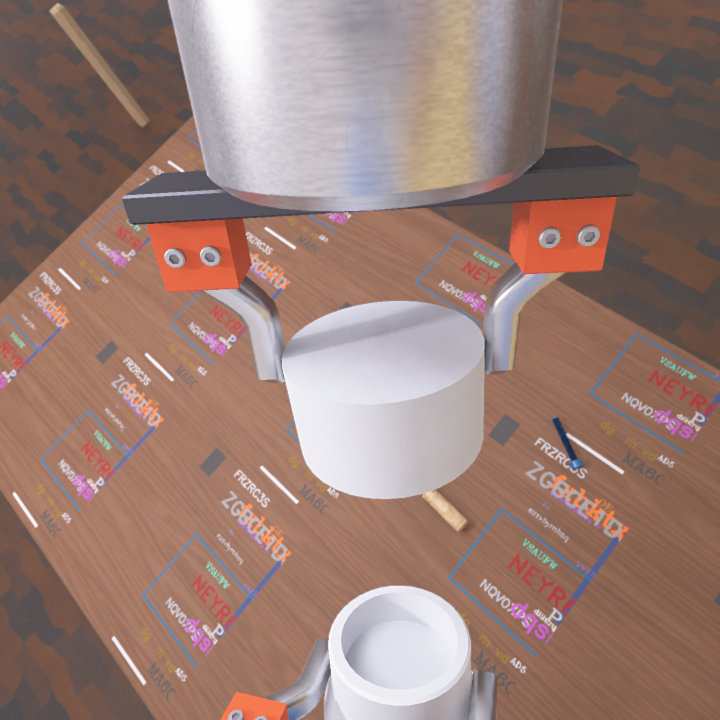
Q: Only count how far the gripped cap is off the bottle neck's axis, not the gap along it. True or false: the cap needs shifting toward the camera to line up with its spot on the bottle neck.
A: True
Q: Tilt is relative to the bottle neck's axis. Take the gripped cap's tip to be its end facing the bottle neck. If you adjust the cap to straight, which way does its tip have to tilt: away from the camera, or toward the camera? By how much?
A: Toward the camera, 13 degrees
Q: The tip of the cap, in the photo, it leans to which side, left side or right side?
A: right
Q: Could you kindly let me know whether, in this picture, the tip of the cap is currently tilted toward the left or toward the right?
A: The tip is tilted toward the right.
